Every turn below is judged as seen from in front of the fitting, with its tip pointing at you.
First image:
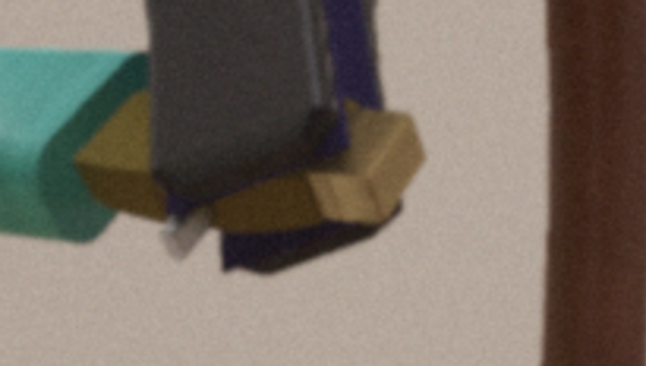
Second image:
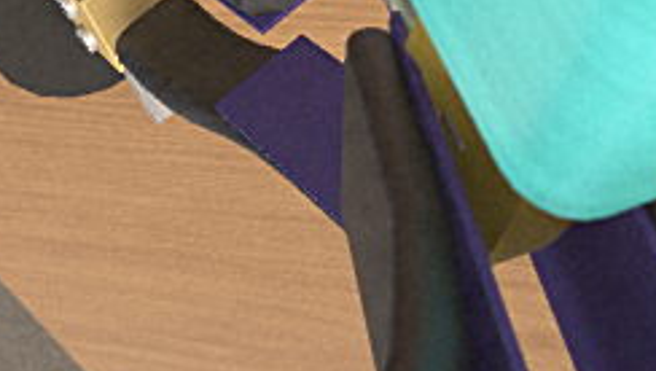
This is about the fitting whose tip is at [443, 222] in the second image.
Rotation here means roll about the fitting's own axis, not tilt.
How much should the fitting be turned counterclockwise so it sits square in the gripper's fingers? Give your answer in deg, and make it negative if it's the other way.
17

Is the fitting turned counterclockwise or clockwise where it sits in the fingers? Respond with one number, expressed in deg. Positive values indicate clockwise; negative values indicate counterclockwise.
17
